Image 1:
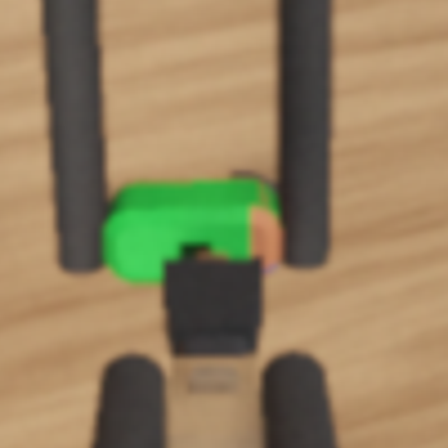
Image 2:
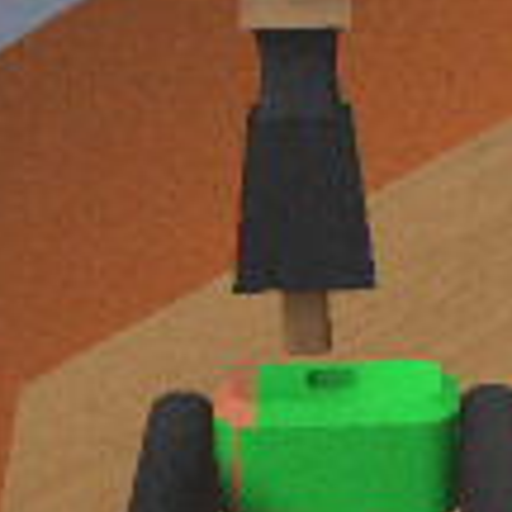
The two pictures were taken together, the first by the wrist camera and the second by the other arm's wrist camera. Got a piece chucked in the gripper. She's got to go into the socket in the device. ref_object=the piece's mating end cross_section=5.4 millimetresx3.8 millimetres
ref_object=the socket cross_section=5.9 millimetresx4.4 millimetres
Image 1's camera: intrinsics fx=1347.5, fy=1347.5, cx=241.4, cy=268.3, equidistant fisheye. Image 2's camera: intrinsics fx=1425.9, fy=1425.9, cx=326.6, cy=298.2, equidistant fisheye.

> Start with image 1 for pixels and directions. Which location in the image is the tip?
[212, 263]
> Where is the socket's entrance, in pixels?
[194, 254]
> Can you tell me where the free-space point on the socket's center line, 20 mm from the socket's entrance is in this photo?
[193, 308]
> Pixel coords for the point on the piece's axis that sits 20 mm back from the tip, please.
[213, 327]
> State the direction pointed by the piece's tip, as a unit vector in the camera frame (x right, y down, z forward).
[-0.03, -0.46, 0.89]
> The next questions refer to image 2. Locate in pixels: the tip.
[307, 348]
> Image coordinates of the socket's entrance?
[332, 378]
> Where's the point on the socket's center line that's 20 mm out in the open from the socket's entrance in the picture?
[328, 216]
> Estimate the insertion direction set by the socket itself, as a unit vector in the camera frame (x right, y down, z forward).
[0.02, 0.90, 0.44]
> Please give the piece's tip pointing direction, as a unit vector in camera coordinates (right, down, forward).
[0.02, 0.92, 0.38]
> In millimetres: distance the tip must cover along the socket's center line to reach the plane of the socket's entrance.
4 mm
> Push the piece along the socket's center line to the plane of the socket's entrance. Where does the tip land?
[308, 379]
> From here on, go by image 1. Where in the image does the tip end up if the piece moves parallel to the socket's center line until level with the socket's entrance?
[212, 253]
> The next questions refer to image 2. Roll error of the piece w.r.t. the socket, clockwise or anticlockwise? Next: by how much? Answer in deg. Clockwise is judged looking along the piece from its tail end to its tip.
Unclear from this view: somewhere between 26.0° clockwise and 8.0° anticlockwise. I'd look again from closer, or from another side.
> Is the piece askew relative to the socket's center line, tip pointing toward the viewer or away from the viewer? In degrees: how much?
3.6° toward
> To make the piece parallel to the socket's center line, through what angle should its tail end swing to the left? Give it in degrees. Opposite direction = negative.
-0.1
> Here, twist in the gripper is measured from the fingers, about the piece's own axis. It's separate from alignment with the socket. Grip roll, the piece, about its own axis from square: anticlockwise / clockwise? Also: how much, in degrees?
Hard to tell from this view: probably between 20.0° clockwise and 14.0° anticlockwise. I'd look again from closer, or from another side.
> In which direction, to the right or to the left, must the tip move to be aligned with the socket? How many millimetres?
3 mm right
